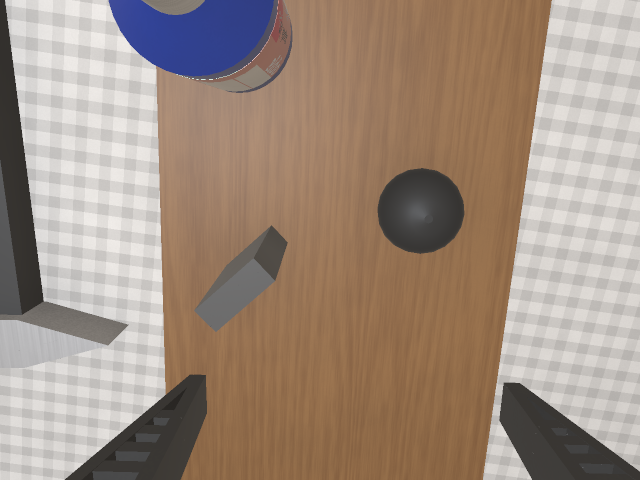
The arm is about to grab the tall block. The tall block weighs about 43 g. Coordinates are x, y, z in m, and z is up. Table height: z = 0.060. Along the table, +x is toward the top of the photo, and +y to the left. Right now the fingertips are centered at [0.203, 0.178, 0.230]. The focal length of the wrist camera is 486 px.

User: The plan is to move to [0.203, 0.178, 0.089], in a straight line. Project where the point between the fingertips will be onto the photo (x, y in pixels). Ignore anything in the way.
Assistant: [340, 265]

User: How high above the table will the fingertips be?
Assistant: 0.029 m

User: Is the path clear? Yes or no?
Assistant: No

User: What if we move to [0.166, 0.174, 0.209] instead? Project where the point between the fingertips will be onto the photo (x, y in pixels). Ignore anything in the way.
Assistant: [359, 457]

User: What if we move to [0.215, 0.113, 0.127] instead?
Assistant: [472, 264]
